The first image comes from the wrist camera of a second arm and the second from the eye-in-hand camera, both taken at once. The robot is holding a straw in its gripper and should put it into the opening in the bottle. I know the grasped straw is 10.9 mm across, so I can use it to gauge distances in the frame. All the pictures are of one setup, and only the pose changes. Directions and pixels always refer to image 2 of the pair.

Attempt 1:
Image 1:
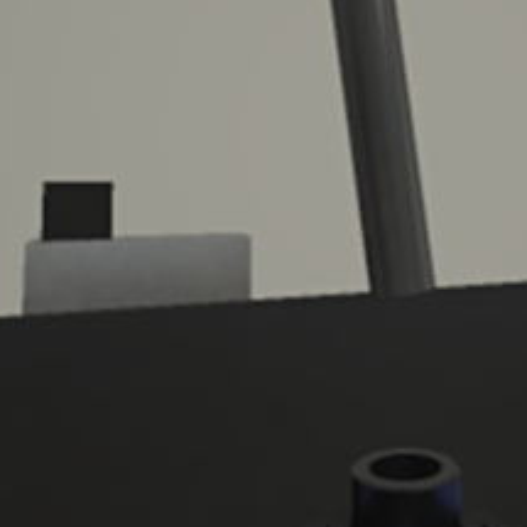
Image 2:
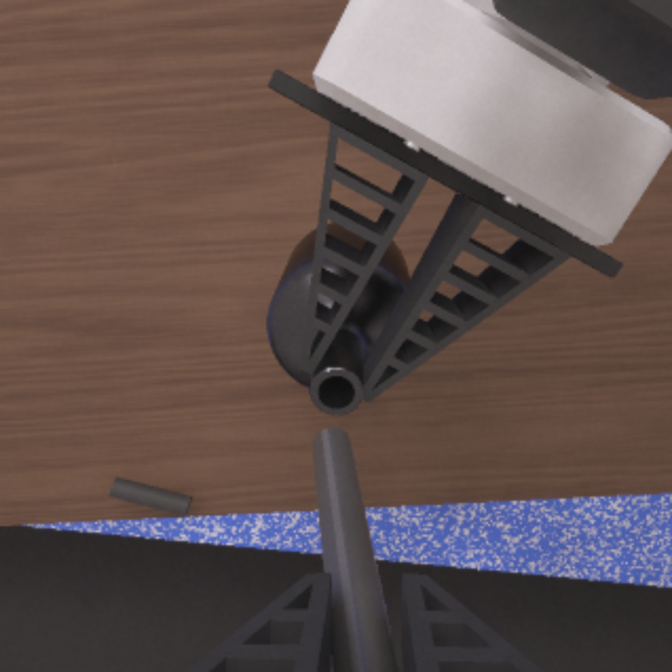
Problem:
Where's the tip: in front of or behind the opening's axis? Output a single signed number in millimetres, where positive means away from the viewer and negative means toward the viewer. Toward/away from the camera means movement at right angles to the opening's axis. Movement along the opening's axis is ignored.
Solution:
0.5
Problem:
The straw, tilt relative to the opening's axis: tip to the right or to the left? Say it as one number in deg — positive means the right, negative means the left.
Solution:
-8
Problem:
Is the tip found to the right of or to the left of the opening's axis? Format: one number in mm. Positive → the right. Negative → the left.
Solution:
0.1
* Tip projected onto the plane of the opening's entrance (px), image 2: (336, 393)

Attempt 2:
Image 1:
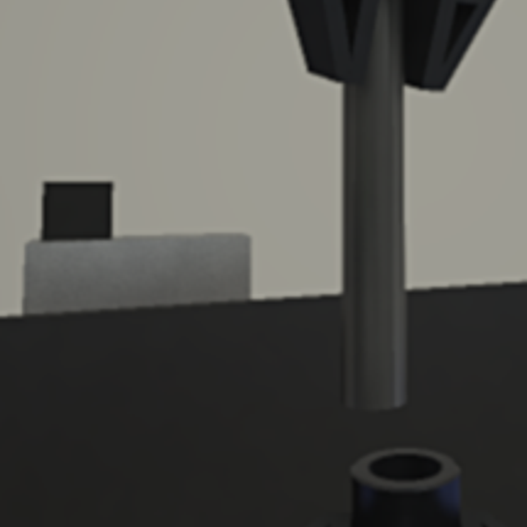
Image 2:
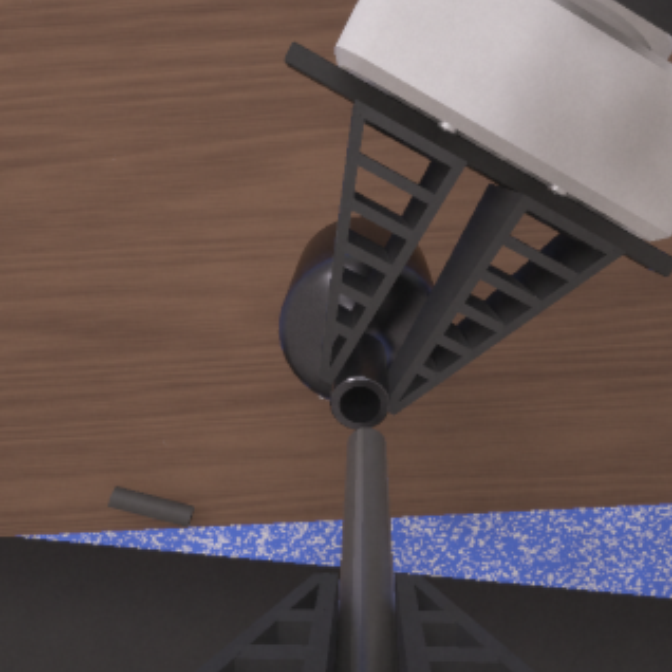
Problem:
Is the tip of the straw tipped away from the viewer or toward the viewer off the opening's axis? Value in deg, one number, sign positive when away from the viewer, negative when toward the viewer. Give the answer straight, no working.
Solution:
0
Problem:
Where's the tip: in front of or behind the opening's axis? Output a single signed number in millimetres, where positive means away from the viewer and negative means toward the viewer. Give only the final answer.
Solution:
7.3
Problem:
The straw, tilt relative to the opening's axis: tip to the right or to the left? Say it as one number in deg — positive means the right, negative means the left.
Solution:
0
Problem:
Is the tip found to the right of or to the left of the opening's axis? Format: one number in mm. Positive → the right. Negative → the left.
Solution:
2.0
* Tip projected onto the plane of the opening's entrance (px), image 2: (366, 427)
